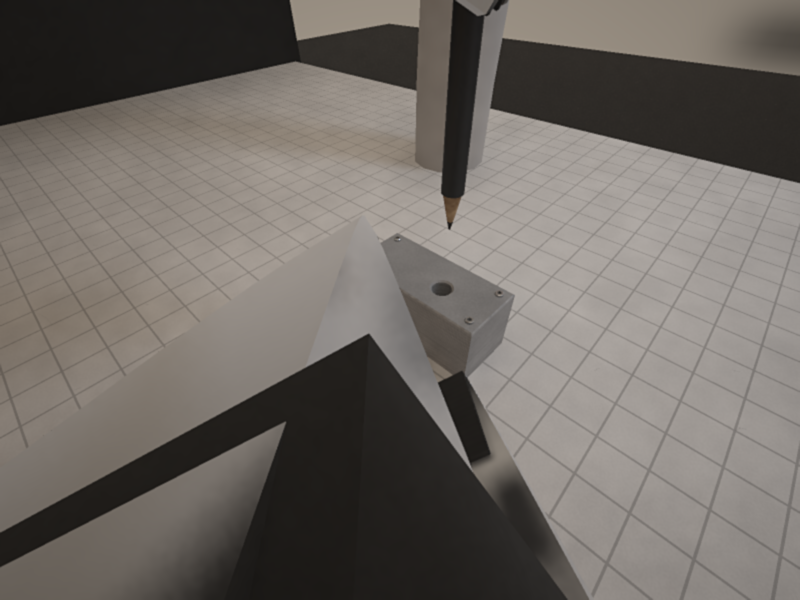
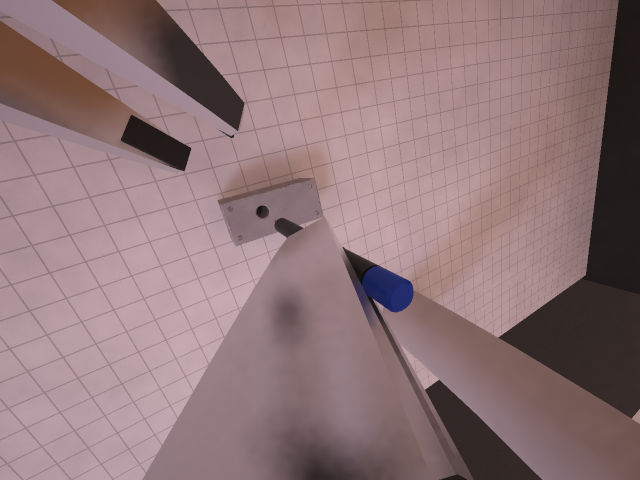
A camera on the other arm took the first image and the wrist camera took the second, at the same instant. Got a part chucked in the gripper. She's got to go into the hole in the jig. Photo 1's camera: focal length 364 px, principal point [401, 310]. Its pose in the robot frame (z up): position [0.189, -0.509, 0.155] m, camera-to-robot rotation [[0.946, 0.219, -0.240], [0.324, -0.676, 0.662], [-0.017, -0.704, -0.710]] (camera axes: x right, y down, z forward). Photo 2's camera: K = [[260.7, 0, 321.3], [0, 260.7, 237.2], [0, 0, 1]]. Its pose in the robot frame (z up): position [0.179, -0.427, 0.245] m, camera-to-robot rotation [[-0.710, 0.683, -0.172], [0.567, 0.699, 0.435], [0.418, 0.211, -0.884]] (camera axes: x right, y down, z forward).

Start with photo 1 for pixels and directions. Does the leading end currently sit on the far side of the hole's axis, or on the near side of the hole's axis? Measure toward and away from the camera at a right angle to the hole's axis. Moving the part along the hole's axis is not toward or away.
Far side
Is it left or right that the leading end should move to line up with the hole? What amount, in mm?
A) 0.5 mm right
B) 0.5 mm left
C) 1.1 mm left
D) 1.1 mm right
C
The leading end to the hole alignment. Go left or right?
Left
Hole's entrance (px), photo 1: [441, 287]
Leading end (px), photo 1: [449, 229]
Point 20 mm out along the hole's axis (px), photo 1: [444, 254]
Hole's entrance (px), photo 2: [262, 211]
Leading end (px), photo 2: [275, 221]
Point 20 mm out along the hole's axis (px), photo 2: [268, 215]
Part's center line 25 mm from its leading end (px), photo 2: [285, 227]
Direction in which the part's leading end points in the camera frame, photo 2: [-0.42, -0.21, 0.88]
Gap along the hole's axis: 31.5 mm
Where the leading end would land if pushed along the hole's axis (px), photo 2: [264, 215]
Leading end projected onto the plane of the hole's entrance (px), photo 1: [444, 284]
